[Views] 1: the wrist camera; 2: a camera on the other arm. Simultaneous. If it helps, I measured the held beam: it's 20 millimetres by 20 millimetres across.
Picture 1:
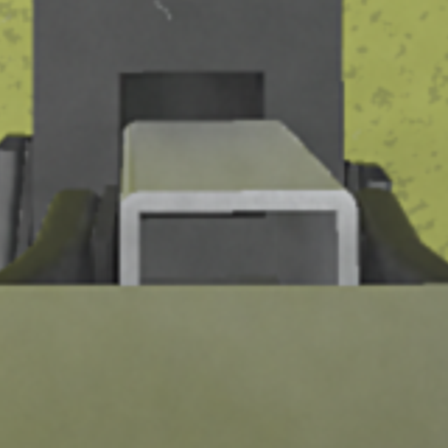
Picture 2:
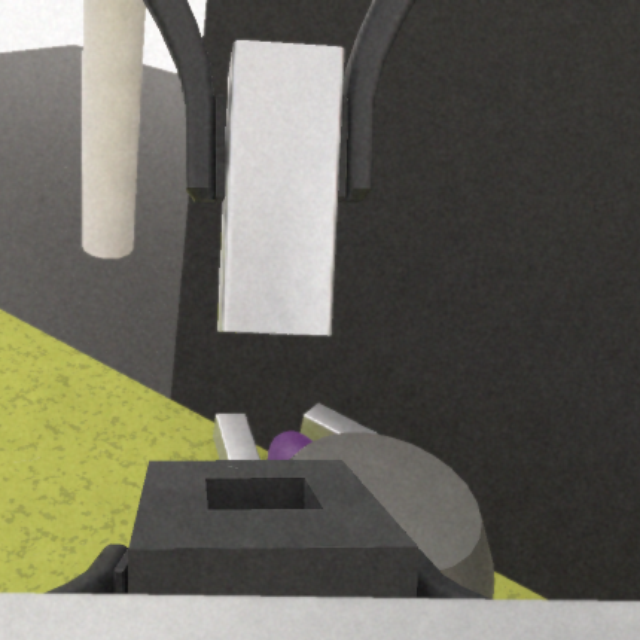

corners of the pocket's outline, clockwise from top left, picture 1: [119, 72], [264, 71], [265, 218], [119, 219]
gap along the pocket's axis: 31.6 mm
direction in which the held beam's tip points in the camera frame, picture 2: [-0.04, 1.00, 0.03]
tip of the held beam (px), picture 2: [270, 333]
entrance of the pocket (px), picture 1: [192, 145]
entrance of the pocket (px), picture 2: [260, 492]
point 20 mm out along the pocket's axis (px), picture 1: [193, 176]
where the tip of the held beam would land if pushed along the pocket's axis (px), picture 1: [202, 150]
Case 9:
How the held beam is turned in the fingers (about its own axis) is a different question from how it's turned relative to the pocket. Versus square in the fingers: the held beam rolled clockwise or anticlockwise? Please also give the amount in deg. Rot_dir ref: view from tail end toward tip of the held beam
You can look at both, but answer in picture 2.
0°
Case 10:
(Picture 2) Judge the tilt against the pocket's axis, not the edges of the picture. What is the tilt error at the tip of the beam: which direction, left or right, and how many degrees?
Left, 2°
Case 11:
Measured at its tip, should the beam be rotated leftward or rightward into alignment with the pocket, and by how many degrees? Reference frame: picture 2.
Rightward, 2°
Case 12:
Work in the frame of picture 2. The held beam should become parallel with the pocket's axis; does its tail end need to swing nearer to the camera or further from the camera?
nearer
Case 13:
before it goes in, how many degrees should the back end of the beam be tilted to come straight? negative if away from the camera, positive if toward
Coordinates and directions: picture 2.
+4°
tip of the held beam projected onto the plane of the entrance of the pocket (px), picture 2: [268, 493]
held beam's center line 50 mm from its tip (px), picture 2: [282, 70]
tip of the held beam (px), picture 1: [206, 205]
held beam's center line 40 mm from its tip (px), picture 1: [230, 282]
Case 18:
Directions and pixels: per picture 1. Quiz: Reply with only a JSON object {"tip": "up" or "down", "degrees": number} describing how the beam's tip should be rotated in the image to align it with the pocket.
{"tip": "up", "degrees": 4}
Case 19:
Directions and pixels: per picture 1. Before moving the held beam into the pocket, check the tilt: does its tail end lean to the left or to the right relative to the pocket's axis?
right
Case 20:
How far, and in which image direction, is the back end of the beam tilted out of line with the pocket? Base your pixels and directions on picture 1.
2° to the right
